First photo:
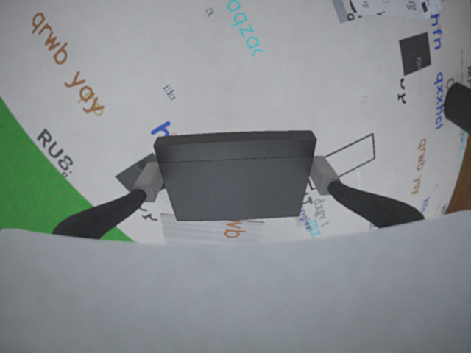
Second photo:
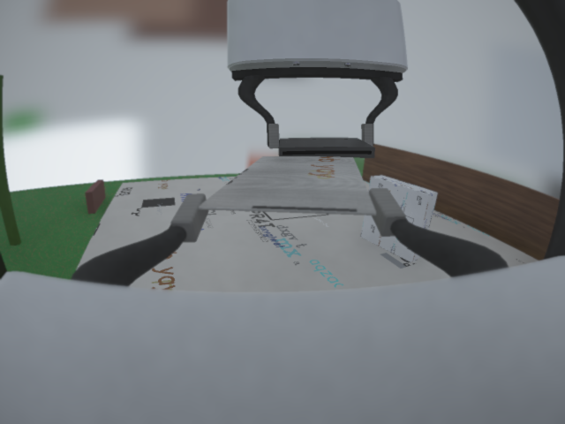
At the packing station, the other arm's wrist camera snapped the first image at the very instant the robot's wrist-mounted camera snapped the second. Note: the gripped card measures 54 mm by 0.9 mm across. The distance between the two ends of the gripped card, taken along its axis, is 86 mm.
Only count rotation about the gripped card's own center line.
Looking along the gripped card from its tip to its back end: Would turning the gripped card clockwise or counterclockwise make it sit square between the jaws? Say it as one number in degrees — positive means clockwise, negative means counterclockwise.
0.1
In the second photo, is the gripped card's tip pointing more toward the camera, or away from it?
Away
